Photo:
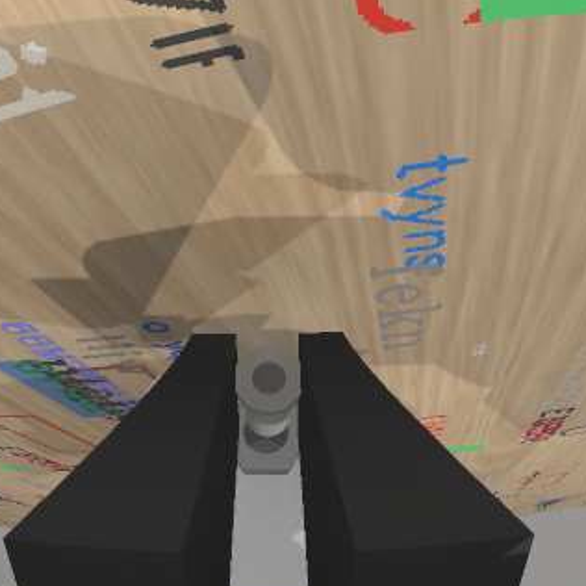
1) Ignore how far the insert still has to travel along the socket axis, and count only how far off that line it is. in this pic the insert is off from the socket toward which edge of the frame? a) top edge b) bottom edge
b
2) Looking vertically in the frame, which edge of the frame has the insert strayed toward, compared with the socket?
The bottom edge
